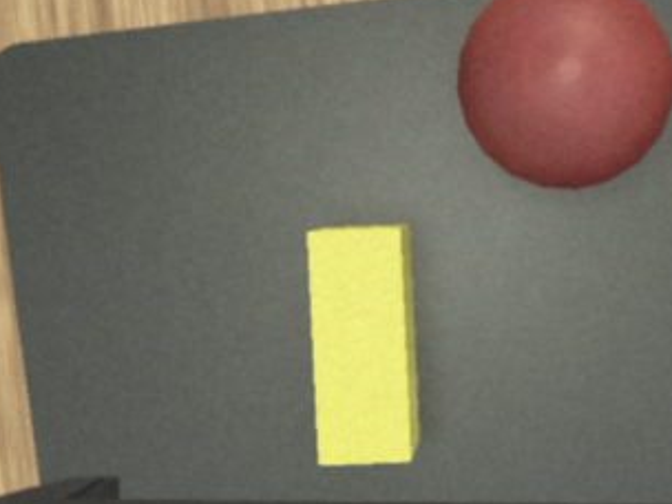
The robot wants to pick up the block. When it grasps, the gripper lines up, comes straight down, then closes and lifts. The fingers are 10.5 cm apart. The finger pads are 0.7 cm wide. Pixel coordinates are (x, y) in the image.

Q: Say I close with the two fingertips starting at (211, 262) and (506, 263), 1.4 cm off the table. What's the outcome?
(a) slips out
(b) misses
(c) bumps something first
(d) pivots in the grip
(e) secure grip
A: e
